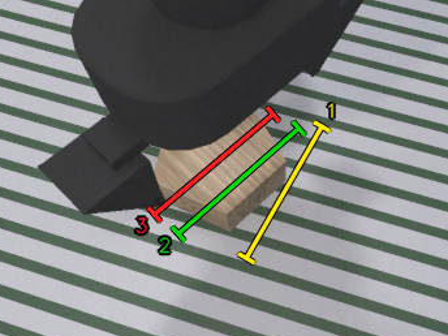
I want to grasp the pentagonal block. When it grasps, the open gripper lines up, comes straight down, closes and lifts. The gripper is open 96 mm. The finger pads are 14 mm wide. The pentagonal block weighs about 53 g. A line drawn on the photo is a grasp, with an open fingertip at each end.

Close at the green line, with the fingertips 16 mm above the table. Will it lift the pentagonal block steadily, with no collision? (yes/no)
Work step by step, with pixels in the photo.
Open fingertips: [178, 233] and [298, 128]
Way in: clear.
The fingers overlap it by 7 mm from their tips.
Width at the pads: 59 mm
Once gripped, the pads press on it about 20° from head-on.
Weight: about 53 g
Center of mass: [219, 162], 19 mm horizontally from the middle of where it's gripped
The pads can hold that.
Answer: yes
